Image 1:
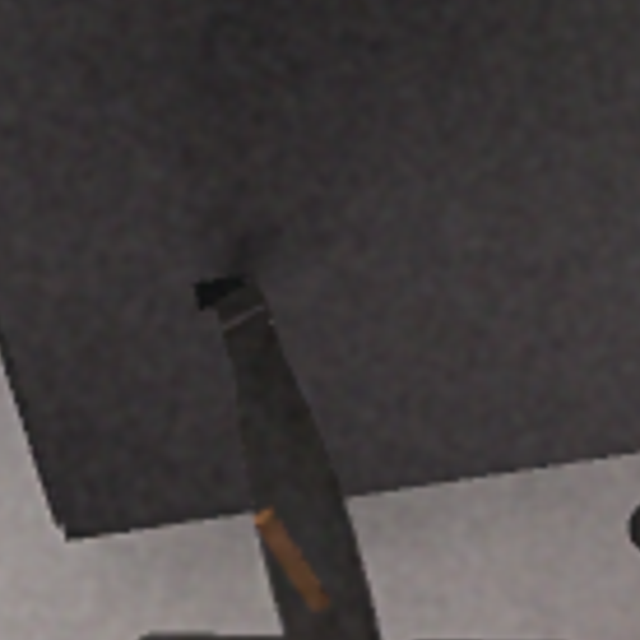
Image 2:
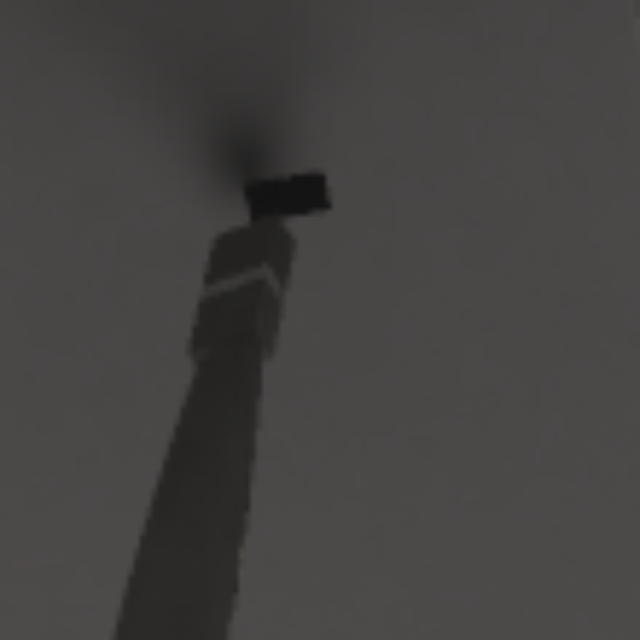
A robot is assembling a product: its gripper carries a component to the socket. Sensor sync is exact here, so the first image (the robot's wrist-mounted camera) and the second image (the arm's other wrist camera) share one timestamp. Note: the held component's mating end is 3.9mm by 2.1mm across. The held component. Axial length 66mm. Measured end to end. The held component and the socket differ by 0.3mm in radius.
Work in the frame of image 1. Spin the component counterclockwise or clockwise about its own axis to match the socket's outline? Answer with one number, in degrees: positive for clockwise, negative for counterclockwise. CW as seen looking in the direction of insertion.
+17
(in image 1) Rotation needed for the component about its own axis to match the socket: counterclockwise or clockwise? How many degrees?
17° clockwise
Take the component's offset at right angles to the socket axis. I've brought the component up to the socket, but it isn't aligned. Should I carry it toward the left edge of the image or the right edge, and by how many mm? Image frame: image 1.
The left edge, 1.8 mm
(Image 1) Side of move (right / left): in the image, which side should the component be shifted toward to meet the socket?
Left
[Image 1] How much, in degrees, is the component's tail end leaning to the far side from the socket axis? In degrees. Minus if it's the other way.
-2
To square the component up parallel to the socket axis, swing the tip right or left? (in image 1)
Right
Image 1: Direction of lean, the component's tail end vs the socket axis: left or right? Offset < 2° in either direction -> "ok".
Right
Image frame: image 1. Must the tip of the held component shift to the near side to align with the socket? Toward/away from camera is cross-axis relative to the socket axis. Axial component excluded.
No
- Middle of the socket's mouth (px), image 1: (220, 292)
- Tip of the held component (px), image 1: (240, 299)
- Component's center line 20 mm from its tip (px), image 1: (271, 413)
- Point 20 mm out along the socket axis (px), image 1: (213, 408)
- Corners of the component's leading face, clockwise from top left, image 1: (214, 301), (254, 278), (266, 298), (226, 320)
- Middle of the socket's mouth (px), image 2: (287, 197)
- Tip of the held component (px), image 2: (255, 238)
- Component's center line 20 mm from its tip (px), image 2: (204, 476)
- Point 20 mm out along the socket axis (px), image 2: (296, 423)
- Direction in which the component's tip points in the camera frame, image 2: [0.14, -0.58, 0.81]
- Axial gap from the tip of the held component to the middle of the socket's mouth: 2.8 mm
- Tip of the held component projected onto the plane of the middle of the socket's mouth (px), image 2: (254, 208)
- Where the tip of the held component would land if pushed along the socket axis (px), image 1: (241, 285)
